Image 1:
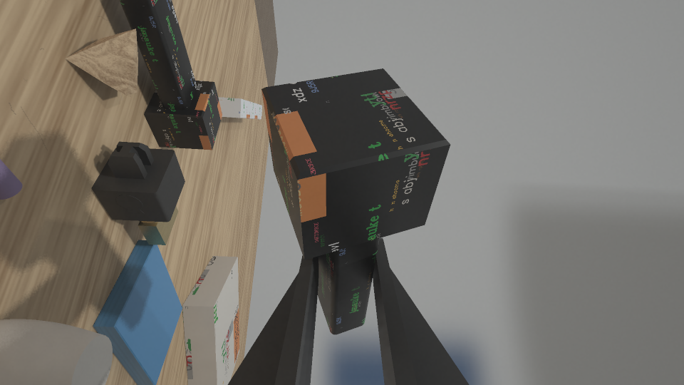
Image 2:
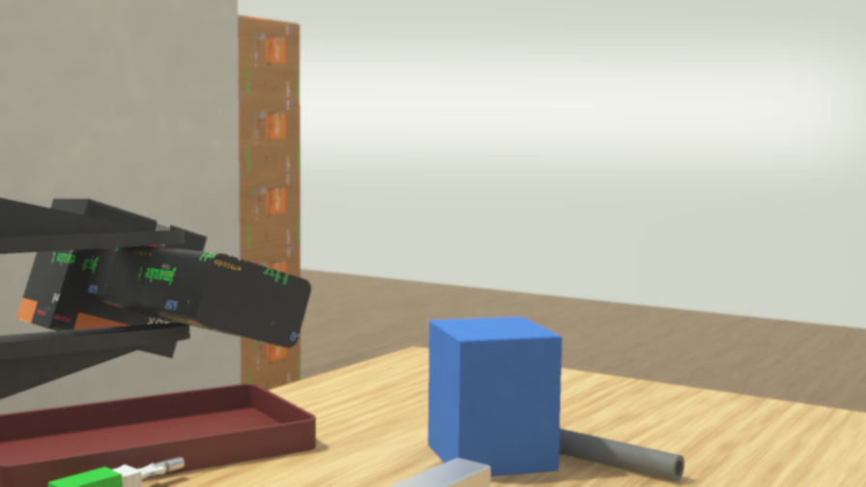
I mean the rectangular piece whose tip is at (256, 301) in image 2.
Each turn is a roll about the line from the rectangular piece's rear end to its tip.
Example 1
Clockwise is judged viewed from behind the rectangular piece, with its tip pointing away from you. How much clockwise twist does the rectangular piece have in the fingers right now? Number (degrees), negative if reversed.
-20
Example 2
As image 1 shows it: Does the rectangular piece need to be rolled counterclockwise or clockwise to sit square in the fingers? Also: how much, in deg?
20° clockwise
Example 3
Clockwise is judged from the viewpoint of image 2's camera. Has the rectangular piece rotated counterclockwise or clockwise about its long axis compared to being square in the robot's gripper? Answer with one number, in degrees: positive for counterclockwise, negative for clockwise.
-20
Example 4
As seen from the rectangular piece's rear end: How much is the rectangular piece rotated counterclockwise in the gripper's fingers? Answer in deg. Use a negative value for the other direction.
20
